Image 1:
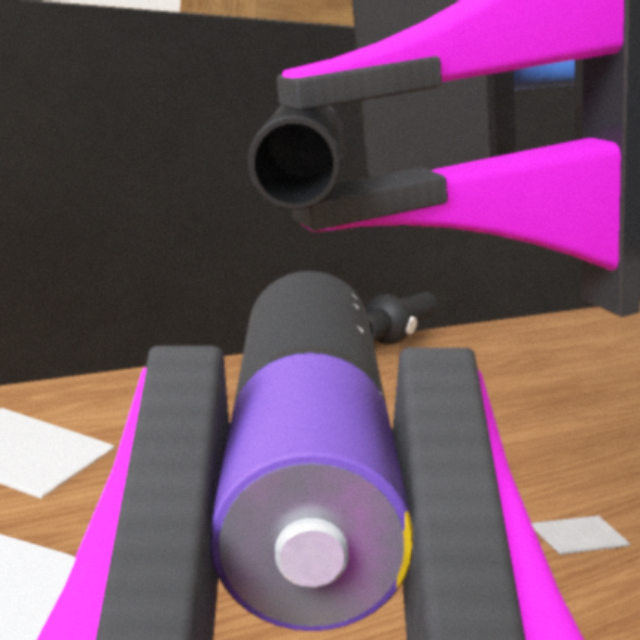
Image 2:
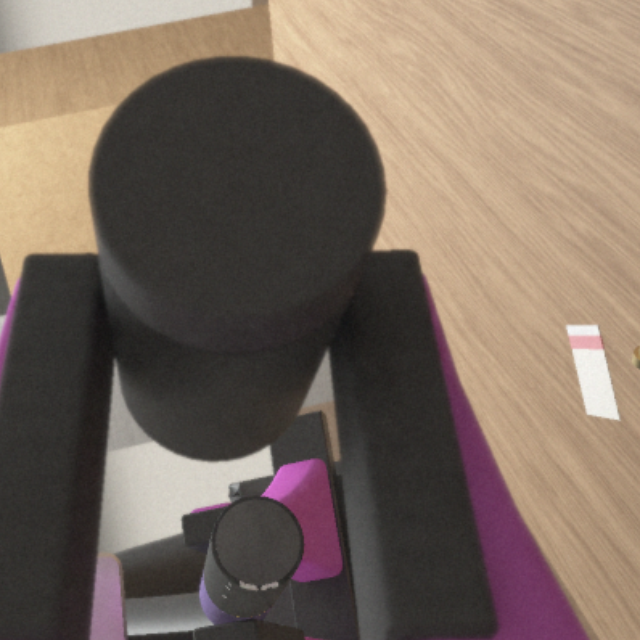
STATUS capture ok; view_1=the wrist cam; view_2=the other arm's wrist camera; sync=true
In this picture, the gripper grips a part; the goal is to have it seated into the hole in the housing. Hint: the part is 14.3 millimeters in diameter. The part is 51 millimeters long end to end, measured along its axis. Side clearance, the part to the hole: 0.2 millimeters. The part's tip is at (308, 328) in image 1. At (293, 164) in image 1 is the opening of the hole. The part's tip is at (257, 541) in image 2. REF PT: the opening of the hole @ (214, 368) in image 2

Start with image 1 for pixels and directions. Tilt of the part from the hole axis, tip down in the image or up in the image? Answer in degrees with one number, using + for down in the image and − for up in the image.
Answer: +1

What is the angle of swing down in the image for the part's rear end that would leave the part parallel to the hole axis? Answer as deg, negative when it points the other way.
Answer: +1

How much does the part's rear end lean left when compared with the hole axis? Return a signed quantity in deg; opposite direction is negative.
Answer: -4

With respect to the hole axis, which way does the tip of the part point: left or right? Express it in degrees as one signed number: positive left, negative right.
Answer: +4

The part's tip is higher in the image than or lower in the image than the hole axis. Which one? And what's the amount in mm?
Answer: Lower, 8.6 mm

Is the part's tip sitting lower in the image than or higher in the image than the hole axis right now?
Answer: Lower
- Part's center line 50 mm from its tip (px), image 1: (311, 548)
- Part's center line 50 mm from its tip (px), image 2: (235, 594)
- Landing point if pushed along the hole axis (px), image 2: (318, 432)
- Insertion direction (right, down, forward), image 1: [0.08, -0.35, 0.93]
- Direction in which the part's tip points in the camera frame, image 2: [0.05, -0.45, -0.89]
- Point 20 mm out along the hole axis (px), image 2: (207, 422)
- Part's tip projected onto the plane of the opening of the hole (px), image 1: (330, 210)
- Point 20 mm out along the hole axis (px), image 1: (284, 183)
